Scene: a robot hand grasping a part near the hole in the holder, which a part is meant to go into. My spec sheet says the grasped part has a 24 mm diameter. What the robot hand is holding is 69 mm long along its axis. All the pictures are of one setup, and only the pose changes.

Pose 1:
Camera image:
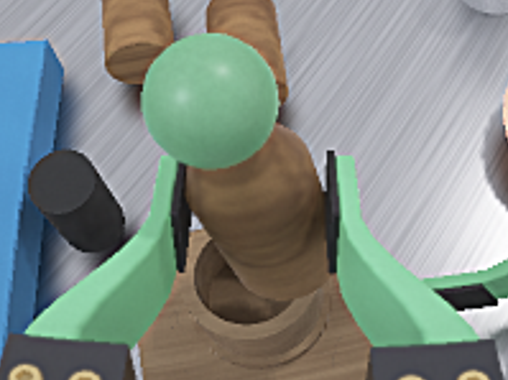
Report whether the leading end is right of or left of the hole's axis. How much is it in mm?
Right, 10.0 mm
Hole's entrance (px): (247, 273)
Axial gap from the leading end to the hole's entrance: 14.6 mm

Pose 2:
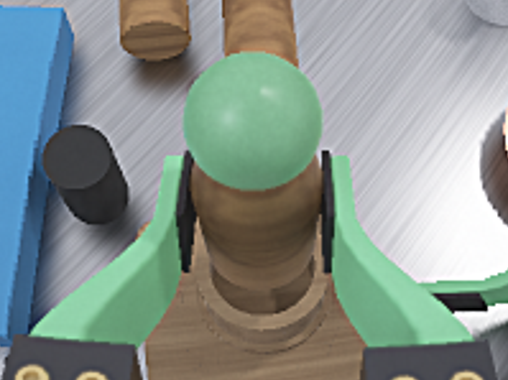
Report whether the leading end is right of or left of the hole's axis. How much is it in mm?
0.0 mm
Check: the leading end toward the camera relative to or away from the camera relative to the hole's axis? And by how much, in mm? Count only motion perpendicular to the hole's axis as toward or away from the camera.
0.0 mm
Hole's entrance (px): (262, 265)
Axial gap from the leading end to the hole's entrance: 21.7 mm

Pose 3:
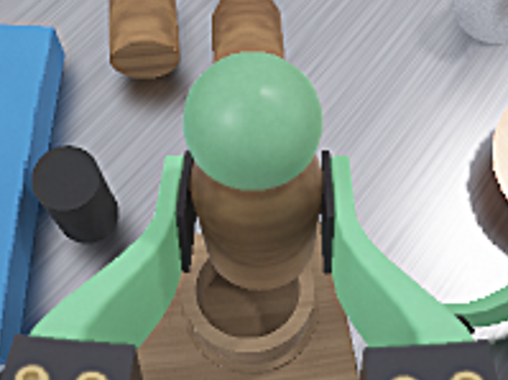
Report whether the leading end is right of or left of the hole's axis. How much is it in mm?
Right, 4.2 mm
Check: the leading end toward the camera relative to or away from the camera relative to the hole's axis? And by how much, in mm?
Away, 4.6 mm
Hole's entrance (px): (247, 289)
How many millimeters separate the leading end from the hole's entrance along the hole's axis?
Hard to tell from nearly end-on: probably 15 to 36 mm. A side view would help.

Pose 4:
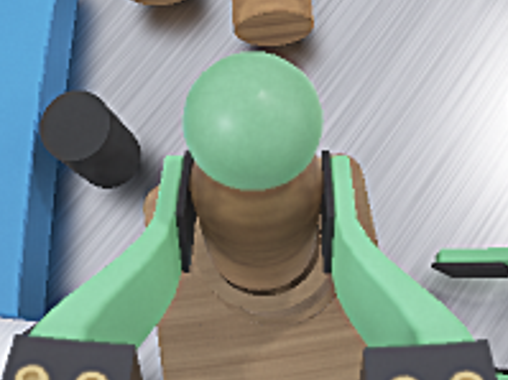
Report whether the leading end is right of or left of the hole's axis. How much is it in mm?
0.0 mm
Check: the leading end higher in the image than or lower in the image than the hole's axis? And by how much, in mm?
Lower, 0.6 mm
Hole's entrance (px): (264, 241)
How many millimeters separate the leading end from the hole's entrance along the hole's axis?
Hard to tell from nearly end-on: probably 0 to 16 mm. A side view would help.

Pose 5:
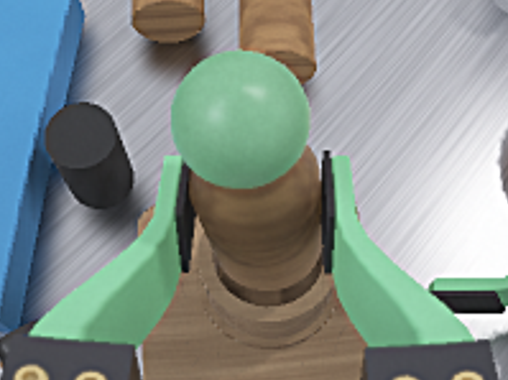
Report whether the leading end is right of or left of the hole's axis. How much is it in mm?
0.0 mm
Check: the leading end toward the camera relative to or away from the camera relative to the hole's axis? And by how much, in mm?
0.0 mm
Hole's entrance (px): (268, 254)
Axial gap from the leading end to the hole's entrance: 10.8 mm

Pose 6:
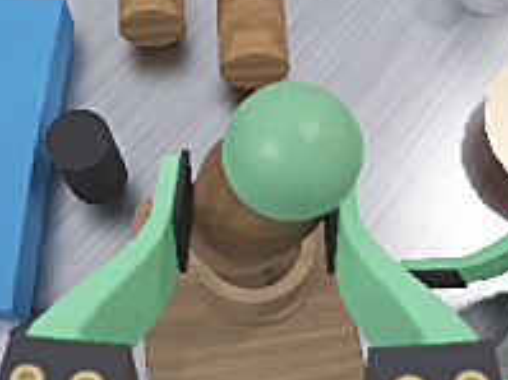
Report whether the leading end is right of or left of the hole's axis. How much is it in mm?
Left, 3.1 mm
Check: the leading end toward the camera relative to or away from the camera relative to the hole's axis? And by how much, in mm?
Toward, 4.2 mm
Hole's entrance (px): (251, 242)
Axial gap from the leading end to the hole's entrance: 31.5 mm

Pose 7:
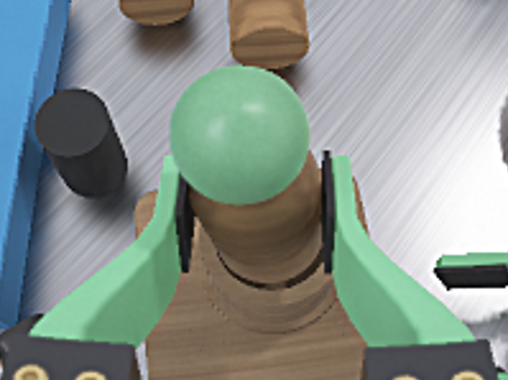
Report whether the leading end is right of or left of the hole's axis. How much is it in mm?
Left, 0.6 mm
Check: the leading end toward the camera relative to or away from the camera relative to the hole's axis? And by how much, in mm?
Toward, 0.1 mm
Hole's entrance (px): (271, 236)
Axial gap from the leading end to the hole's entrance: 3.8 mm
